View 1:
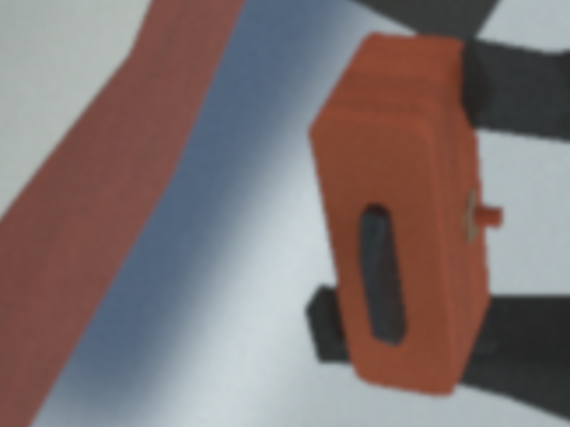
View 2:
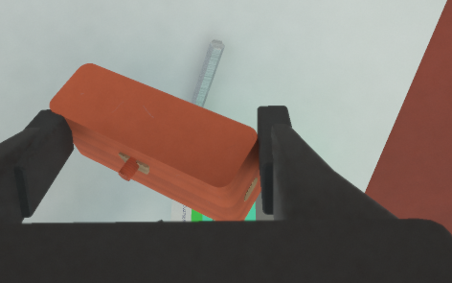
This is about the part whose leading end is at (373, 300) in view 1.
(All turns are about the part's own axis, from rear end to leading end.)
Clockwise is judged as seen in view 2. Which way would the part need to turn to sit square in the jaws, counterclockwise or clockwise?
counterclockwise

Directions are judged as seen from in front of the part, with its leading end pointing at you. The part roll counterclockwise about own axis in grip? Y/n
yes

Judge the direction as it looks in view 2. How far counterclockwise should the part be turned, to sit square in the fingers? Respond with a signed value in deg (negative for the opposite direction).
30

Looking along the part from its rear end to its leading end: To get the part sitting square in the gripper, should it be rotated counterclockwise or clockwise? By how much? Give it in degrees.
30 degrees counterclockwise
